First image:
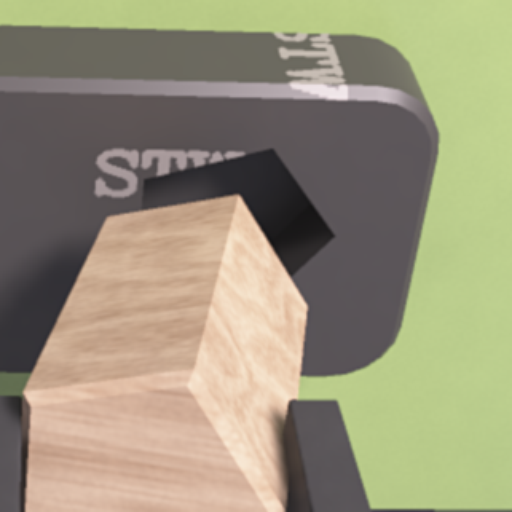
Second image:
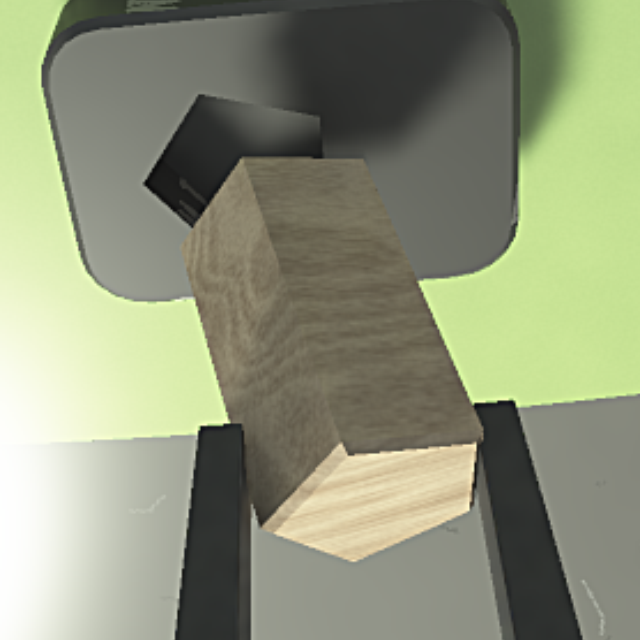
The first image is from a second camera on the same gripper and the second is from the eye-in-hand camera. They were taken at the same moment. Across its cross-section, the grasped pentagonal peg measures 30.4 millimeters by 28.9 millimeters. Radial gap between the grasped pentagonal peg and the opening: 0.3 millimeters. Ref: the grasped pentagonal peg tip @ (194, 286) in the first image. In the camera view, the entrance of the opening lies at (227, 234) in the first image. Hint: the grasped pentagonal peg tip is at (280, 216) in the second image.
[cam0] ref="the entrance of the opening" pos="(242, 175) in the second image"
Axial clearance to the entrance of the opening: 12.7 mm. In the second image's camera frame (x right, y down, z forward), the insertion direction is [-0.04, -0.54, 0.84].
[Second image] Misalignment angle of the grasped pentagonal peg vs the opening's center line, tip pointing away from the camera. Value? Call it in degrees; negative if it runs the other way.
-11

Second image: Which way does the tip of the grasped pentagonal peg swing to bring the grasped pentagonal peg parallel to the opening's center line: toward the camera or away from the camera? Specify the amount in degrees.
away, 11°

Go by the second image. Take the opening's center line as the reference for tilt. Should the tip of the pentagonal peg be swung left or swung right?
It should be swung right.

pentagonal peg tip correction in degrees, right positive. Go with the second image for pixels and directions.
14

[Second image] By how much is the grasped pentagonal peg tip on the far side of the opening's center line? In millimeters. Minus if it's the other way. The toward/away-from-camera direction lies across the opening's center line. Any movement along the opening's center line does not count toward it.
-0.7

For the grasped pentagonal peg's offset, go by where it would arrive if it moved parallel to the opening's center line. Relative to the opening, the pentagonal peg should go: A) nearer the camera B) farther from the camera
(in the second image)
B

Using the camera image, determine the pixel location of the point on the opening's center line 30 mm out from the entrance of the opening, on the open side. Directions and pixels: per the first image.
(252, 371)

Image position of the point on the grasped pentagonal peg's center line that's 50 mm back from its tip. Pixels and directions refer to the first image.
(137, 482)

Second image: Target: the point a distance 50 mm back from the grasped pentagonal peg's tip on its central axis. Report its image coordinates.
(380, 490)

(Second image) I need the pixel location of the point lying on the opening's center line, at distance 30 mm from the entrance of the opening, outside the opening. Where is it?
(238, 289)

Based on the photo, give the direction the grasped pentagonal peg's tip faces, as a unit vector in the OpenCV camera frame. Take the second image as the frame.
[-0.27, -0.68, 0.68]

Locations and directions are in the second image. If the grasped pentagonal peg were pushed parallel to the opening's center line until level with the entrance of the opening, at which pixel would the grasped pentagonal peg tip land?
(280, 172)

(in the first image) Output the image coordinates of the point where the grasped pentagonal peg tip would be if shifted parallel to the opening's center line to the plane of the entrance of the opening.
(186, 233)
